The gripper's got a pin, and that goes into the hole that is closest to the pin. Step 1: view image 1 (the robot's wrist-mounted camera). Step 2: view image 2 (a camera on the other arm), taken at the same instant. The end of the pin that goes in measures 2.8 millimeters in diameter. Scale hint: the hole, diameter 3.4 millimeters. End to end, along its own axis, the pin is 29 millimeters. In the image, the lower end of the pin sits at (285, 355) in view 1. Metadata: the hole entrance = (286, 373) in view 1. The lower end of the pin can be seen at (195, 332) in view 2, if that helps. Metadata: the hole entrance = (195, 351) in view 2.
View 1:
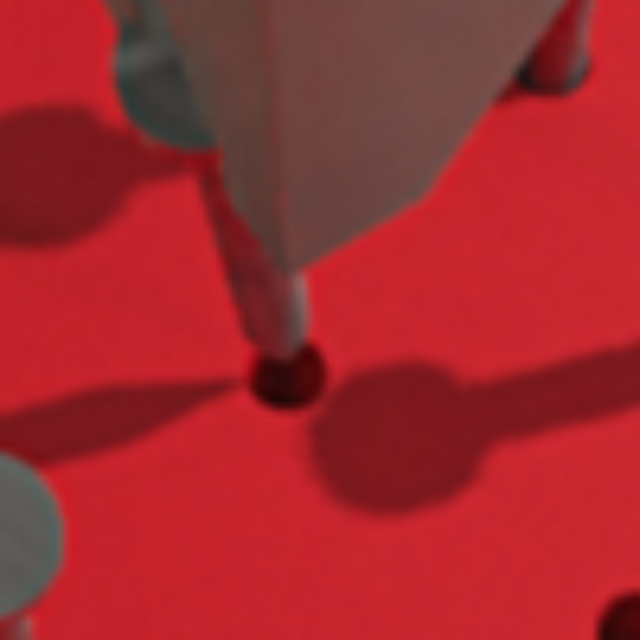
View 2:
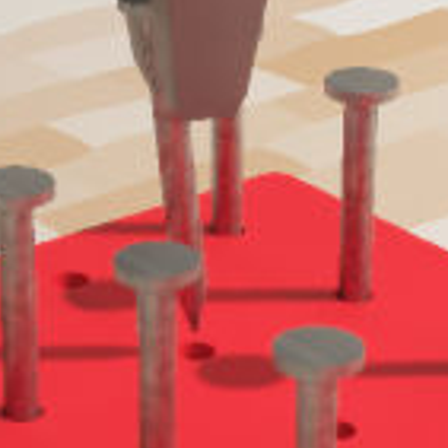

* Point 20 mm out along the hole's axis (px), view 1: (288, 164)
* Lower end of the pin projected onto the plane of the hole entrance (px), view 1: (284, 370)
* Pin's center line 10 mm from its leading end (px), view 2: (183, 221)

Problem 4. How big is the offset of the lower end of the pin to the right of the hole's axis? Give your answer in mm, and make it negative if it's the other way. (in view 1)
0
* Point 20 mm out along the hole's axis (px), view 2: (196, 122)

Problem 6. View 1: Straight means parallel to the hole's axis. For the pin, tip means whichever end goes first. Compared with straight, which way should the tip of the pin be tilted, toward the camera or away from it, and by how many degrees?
Toward the camera, 3°

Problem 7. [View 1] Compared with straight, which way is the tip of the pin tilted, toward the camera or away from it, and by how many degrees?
Away from the camera, 3°
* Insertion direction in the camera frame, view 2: [-0.02, 0.86, 0.51]
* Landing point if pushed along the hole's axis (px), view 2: (195, 350)

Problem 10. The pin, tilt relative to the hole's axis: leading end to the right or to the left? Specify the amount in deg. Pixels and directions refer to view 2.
6° right

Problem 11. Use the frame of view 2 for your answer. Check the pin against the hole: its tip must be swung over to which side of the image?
Left
